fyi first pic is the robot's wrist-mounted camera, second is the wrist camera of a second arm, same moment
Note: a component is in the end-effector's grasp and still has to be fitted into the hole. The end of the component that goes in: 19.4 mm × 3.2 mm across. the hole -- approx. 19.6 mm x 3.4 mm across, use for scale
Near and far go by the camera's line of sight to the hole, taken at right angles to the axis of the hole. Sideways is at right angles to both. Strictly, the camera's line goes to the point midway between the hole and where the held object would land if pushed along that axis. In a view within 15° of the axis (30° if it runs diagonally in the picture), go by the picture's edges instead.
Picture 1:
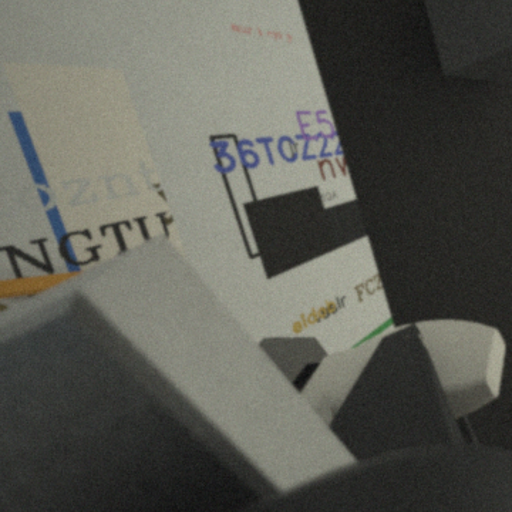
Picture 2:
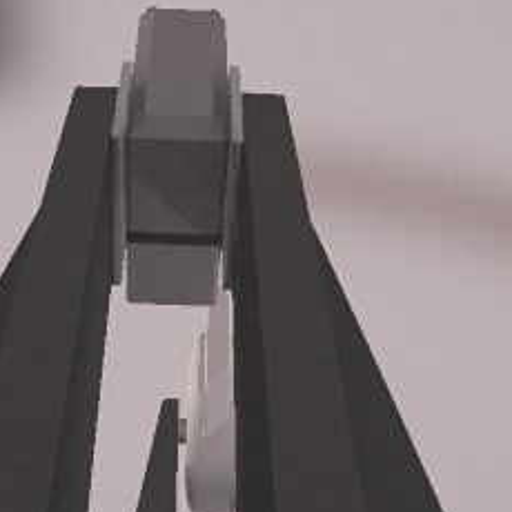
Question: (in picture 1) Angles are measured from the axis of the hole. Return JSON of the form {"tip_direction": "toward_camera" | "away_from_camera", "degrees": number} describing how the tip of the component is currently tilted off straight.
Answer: {"tip_direction": "toward_camera", "degrees": 2.0}
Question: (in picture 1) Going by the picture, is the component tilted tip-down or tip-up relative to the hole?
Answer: tip-down
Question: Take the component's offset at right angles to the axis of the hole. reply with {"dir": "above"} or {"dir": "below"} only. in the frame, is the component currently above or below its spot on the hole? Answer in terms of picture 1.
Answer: {"dir": "above"}
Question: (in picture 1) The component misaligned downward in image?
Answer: No
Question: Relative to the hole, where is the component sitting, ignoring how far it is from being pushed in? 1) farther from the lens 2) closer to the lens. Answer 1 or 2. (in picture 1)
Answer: 2
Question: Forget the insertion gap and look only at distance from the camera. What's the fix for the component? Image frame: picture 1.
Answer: Move it away from the camera.
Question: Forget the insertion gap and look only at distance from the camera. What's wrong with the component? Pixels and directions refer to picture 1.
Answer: Too close to the camera.
